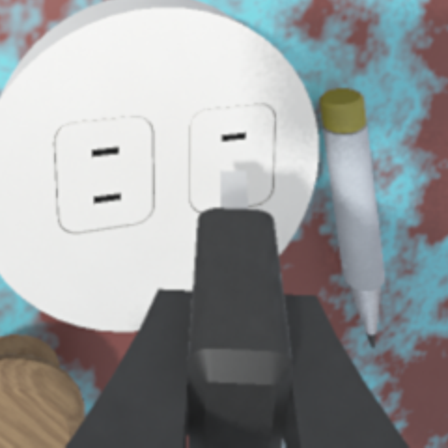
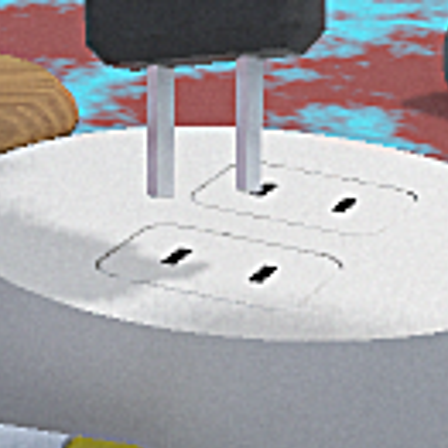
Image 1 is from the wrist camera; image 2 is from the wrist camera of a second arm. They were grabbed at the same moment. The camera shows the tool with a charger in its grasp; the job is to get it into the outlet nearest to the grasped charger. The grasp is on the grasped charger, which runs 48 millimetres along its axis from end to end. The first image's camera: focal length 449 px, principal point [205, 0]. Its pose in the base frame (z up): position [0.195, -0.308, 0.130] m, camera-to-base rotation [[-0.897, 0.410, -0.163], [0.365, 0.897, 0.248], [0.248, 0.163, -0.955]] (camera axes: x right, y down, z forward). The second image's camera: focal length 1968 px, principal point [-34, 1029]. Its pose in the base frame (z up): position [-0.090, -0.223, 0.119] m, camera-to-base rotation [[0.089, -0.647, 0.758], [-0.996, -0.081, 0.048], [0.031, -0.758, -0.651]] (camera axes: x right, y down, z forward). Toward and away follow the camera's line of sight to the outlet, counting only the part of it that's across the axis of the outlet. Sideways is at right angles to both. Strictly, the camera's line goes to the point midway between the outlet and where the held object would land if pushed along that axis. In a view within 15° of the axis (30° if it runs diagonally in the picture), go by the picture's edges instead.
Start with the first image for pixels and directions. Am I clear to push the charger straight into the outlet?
No. Swing the charger's rear end 20° right and 4° to the near side, pivoting on its tip. Shift the charger 4.4 mm right and 2.5 mm to the near side. Then slide it straight in.
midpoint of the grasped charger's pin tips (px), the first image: [232, 191]
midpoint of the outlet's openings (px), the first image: [233, 159]
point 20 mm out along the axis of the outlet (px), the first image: [260, 203]
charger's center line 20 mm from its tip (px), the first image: [234, 264]
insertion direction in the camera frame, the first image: [-0.25, -0.16, 0.95]
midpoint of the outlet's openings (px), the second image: [219, 265]
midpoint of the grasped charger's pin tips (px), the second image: [204, 195]
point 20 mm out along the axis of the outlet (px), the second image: [237, 110]
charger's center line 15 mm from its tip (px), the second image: [204, 73]
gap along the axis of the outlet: 7.8 mm
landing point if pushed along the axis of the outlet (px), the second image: [198, 253]
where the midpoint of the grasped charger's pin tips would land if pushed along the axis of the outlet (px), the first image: [223, 175]
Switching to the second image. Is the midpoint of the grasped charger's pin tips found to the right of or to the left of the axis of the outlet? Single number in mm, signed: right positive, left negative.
-3.1
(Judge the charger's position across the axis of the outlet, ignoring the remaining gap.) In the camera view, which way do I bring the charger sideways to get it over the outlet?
To the right
